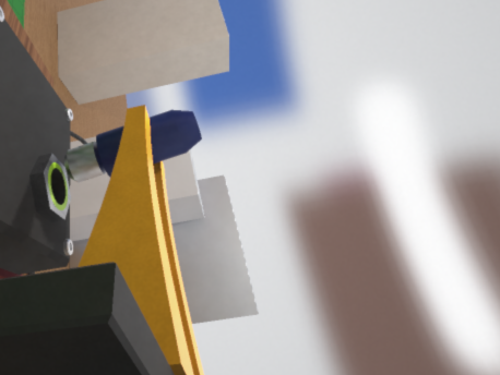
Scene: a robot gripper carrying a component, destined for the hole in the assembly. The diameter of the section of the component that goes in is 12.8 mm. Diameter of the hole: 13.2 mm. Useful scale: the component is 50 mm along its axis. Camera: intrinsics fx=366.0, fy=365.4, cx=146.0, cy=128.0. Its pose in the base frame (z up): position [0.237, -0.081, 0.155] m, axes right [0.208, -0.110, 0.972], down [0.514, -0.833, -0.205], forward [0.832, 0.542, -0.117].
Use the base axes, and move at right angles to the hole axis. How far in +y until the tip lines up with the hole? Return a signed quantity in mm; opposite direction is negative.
-9
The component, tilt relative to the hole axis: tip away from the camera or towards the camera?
Towards
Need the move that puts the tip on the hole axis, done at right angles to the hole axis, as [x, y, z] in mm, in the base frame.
[-3.9, -8.7, 0.0]
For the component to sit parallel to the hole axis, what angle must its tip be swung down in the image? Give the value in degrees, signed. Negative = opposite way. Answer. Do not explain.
-7
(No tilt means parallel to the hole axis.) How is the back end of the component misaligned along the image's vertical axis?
Tilted up
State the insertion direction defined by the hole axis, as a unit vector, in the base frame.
[0.00, 0.00, -1.00]
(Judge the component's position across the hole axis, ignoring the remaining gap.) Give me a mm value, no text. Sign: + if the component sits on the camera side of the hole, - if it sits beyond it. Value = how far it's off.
-8
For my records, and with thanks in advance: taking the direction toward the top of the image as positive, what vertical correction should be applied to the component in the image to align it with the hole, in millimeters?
-6 mm
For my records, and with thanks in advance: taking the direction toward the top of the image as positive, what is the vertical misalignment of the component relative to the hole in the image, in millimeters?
+6 mm
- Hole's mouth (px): (58, 186)
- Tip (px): (69, 167)
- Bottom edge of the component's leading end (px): (72, 179)
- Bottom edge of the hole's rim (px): (61, 204)
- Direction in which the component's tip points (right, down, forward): [-0.95, 0.32, 0.06]
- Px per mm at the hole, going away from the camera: 1.1
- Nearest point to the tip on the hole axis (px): (64, 185)
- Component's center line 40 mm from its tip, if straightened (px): (174, 146)
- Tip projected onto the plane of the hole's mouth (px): (63, 168)
